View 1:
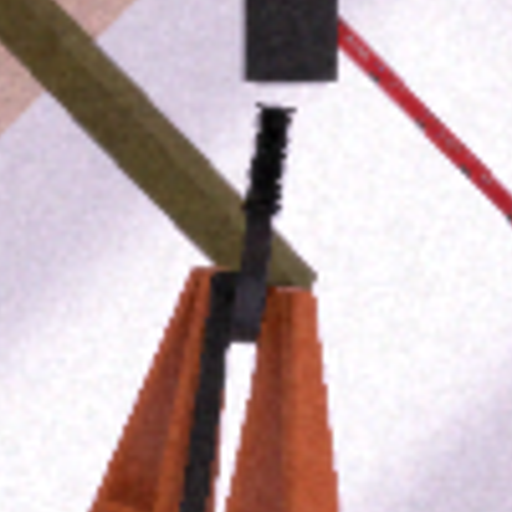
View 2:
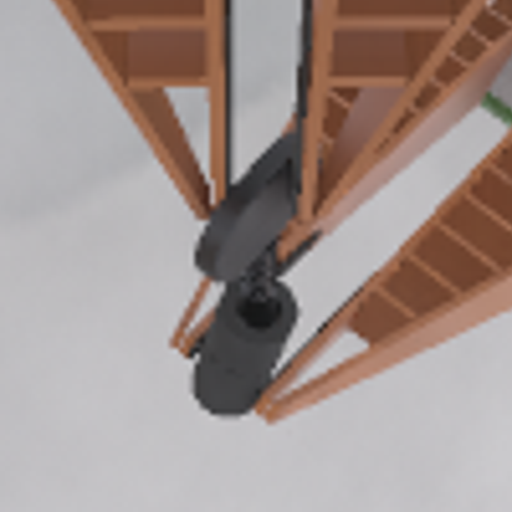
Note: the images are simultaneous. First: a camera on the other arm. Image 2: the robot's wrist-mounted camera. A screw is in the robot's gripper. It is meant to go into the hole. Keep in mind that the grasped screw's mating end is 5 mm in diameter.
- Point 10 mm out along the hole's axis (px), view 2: [274, 271]
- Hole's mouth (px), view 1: [290, 79]

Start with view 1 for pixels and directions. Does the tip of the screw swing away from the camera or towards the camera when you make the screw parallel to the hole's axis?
Away

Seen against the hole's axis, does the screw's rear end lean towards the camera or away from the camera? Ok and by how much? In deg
Away, 6.1 deg
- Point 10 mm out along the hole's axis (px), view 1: [290, 170]

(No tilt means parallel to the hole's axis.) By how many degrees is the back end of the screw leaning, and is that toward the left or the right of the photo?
8.1°, toward the left.

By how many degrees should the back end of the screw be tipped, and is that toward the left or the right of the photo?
8.1°, toward the right.
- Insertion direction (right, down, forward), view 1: [0.00, -0.99, 0.14]
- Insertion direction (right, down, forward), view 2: [-0.19, 0.42, 0.89]
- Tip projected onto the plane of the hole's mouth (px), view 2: [253, 296]

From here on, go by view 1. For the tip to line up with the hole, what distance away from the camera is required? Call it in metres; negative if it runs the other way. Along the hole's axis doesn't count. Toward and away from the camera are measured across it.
0.001
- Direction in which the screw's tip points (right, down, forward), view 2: [-0.01, 0.43, 0.90]
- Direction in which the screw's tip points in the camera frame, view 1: [0.14, -0.99, 0.03]
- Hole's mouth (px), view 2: [259, 308]
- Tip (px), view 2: [258, 285]
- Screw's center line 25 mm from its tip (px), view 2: [261, 178]
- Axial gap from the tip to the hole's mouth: 0.003 m
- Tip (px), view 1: [276, 105]

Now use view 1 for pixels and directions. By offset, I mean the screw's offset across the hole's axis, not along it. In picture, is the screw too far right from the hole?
No

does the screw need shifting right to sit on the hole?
yes
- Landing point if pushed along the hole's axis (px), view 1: [276, 78]
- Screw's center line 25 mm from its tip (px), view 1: [244, 329]
